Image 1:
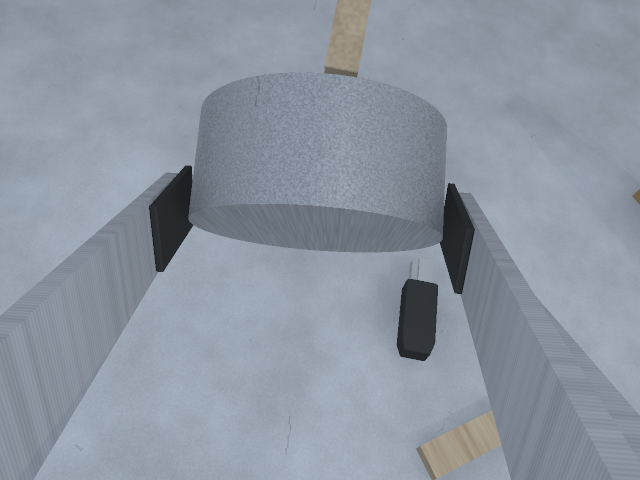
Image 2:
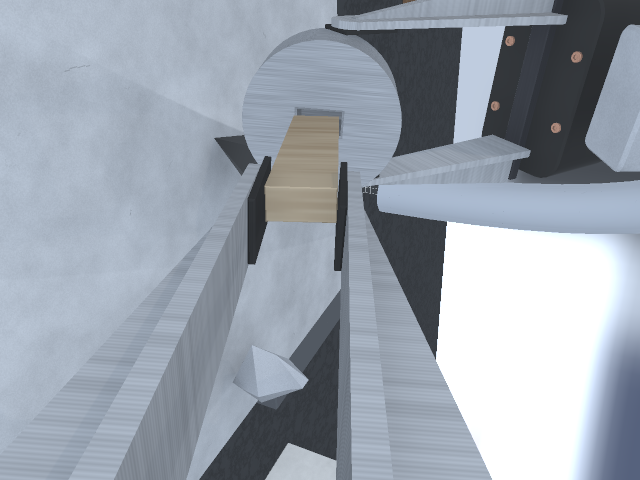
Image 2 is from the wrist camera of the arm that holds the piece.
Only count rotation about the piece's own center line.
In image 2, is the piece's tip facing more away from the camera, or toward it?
away

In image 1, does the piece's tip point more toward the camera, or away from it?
toward

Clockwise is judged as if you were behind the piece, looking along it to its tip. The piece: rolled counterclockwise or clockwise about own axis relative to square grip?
counterclockwise

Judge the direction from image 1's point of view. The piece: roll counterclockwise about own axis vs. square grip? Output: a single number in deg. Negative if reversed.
-2.9
